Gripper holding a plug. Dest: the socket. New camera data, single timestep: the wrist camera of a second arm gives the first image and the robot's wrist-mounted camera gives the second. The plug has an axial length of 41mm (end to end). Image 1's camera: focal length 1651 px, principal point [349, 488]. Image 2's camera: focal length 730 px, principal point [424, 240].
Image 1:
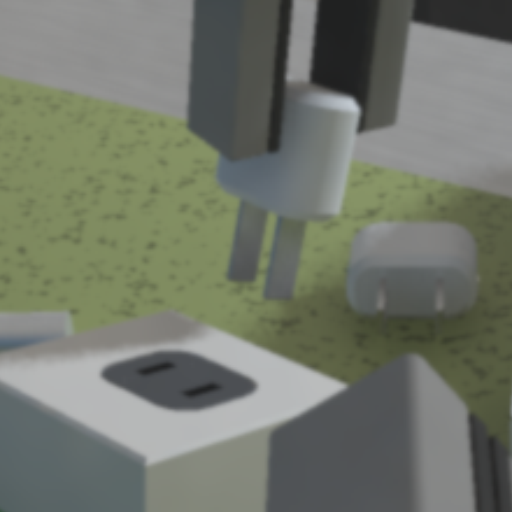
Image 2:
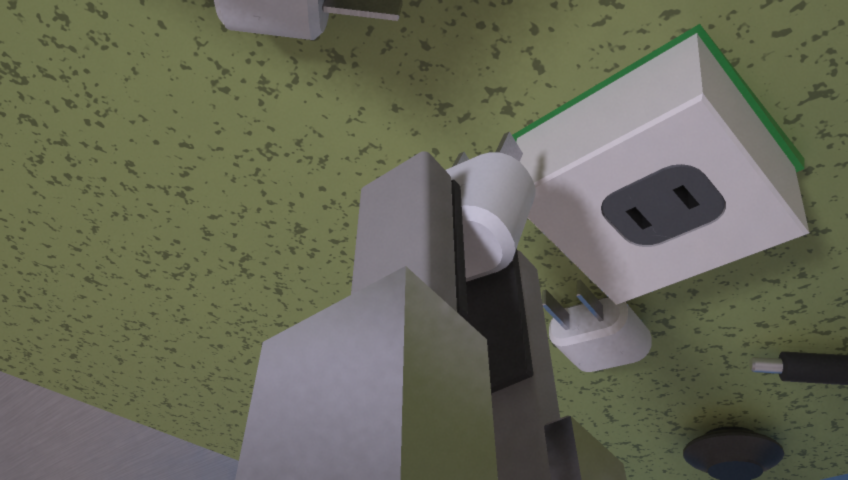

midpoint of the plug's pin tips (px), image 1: [258, 290]
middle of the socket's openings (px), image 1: [178, 379]
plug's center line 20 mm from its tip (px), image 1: [277, 192]
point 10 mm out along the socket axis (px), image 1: [179, 326]
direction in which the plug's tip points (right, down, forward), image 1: [-0.20, 0.93, 0.31]
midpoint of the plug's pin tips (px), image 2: [490, 152]
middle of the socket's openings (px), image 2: [662, 208]
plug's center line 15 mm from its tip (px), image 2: [474, 186]
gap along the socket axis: 3 mm
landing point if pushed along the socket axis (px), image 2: [492, 145]
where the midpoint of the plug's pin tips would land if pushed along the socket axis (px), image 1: [258, 303]
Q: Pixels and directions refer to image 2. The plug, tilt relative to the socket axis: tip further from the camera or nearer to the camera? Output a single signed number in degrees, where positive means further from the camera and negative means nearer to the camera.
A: 9
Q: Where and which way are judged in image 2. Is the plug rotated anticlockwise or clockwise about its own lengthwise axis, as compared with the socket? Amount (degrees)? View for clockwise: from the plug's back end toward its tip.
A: clockwise, 7°
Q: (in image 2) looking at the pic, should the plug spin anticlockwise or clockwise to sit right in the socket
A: anticlockwise
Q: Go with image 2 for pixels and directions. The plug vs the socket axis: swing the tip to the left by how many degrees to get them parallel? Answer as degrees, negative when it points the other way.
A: 6
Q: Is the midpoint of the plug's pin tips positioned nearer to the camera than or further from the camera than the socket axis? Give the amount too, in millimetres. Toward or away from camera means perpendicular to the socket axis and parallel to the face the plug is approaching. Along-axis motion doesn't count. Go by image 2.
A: nearer, 16 mm
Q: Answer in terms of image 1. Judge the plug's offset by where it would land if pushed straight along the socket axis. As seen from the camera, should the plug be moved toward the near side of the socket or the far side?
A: near
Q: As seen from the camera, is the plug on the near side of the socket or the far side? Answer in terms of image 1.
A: far
